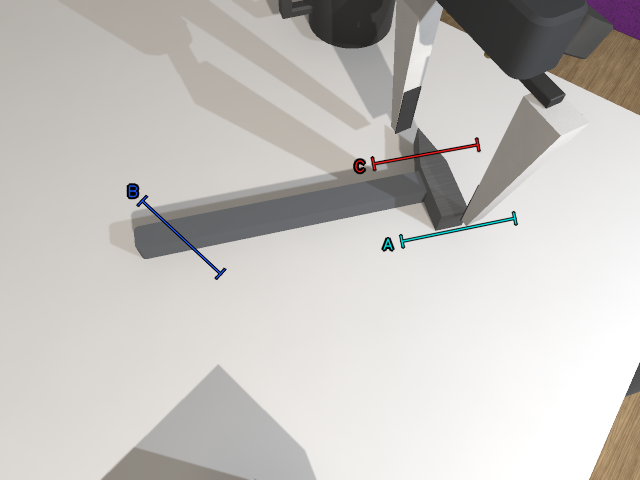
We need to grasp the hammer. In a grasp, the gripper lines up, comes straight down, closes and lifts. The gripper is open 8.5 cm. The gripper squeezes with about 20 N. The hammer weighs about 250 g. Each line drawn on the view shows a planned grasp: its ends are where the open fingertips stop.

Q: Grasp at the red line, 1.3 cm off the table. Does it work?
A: Yes.
